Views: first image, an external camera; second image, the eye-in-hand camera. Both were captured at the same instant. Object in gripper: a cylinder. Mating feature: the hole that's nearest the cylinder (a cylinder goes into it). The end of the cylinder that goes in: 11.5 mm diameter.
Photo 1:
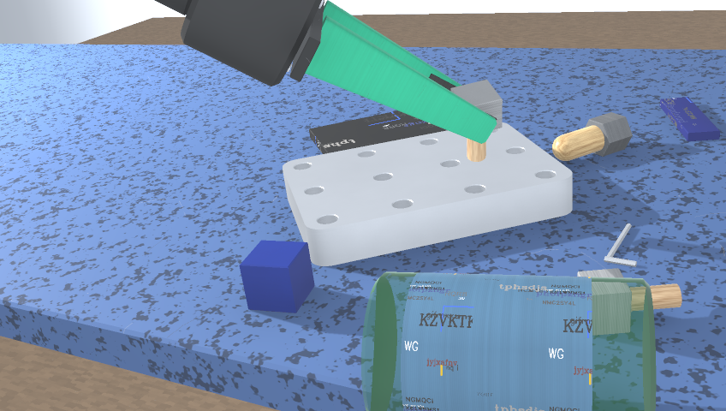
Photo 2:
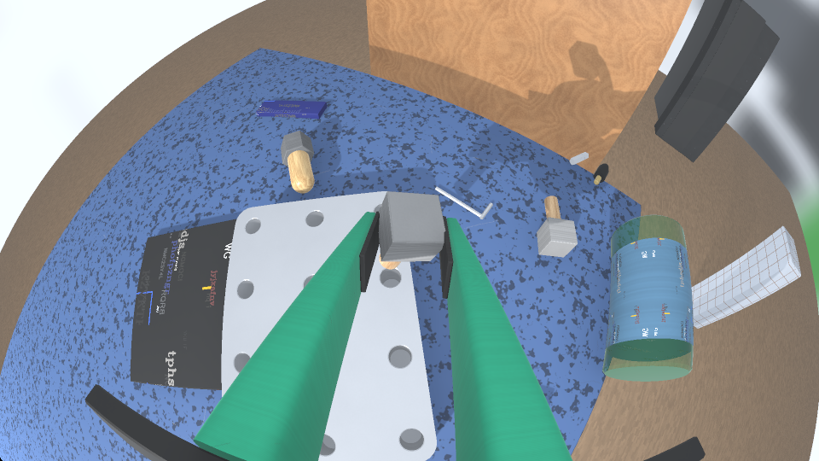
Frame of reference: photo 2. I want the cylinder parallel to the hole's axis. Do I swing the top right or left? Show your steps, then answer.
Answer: Tip at [389, 259]
30 mm back along its center line: [406, 234]
If it were straight, that would be at [386, 231]
The difference has a component of 18.9 px right
At about 2.27 px/mm, that's 18.9 / 2.27 = 8.3 mm
Its top leans asin(8.3 / 30) = 16° that way, so its tip points left
Final answer: left
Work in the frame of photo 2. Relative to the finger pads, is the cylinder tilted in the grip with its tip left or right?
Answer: left
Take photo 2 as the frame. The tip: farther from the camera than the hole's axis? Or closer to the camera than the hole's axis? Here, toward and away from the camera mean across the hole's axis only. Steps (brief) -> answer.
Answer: Photo 2: tip at [389, 259], hole at [390, 277]
Photo 1: tip at [476, 156], hole at [475, 188]
Let g be the gap along the axis, d the offset away from photo 2's camera, and s the offset to the right in photo 2
s ≈ 0.6 mm
In photo 2 it looks 9.5 mm out along the axis: 0.35 g + 0.94 d = 9.5
In photo 1 it looks 20.0 mm out along the axis: 0.91 g + 0.13 d - 0.39 s = 20.0
Solving: g = 22.0 mm, d = 1.9 mm
Final answer: farther
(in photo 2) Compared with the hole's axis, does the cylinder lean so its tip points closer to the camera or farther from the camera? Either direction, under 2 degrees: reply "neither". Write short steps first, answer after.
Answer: Tip at [389, 259]
30 mm back along its center line: [406, 234]
If it were straight, that would be at [386, 231]
The difference has a component of 3.4 px closer to the camera
At about 1.98 px/mm, that's 3.4 / 1.98 = 1.7 mm
Its top leans asin(1.7 / 30) = 3° that way, so its tip points farther from the camera
Final answer: farther
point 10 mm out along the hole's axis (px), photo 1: [474, 174]
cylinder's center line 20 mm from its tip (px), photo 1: [476, 129]
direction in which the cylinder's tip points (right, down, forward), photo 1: [0.10, 0.75, 0.66]
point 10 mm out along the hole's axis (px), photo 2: [389, 270]
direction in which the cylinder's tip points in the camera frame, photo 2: [-0.31, 0.46, 0.83]
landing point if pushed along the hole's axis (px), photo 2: [391, 273]
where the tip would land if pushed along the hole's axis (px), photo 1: [478, 188]
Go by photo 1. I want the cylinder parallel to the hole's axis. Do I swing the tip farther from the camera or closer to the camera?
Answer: closer
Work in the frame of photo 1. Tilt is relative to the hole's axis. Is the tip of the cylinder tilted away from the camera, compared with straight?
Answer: Yes
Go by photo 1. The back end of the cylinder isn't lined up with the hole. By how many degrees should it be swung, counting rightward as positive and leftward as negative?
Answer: -2°
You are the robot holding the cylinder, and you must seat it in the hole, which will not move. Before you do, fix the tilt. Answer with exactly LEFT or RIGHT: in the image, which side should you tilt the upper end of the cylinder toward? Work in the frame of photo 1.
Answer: LEFT
